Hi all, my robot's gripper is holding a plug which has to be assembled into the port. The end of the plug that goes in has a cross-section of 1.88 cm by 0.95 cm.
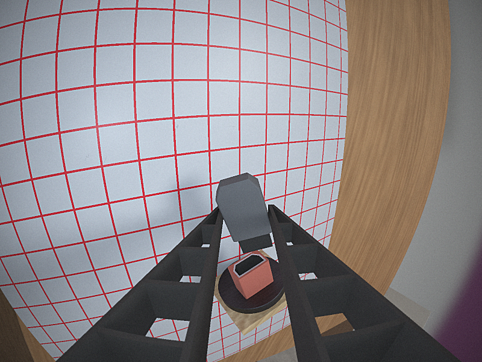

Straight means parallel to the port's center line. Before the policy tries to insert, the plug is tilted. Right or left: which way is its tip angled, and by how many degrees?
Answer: Right, 3 degrees

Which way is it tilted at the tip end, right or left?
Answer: right

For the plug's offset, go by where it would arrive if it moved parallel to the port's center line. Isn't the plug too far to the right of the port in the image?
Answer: Yes

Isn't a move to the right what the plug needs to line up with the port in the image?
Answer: No

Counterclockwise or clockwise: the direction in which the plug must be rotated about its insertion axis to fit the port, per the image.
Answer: counterclockwise

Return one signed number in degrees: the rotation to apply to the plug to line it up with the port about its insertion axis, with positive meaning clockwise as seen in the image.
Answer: -30

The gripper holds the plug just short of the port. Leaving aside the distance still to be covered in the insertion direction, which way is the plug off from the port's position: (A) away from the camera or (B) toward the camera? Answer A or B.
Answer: A

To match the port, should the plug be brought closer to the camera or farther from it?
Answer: Closer
